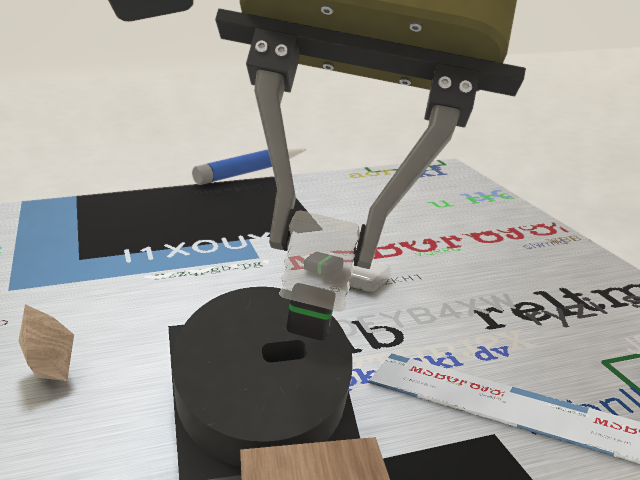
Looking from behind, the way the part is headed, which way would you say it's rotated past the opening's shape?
Clockwise.
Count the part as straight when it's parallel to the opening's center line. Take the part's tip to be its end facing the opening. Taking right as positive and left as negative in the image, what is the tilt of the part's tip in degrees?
-2°
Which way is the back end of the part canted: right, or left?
It's canted right.
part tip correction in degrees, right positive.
2
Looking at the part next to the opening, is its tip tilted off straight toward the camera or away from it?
Its tip is tilted off toward the camera.
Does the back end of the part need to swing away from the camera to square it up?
No
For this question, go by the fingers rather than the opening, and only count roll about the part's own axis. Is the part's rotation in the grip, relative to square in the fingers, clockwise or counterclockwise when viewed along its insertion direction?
Clockwise
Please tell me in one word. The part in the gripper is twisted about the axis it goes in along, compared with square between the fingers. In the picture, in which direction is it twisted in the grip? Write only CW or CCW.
CW
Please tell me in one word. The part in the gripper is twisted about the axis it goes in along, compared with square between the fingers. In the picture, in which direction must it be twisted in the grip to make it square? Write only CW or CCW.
CCW
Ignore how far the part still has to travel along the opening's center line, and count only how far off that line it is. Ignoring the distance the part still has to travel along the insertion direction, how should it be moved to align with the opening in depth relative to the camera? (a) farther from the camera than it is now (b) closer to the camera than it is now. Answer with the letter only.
b
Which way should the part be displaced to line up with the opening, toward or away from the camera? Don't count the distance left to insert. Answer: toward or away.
toward
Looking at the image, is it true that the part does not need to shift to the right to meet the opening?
Yes
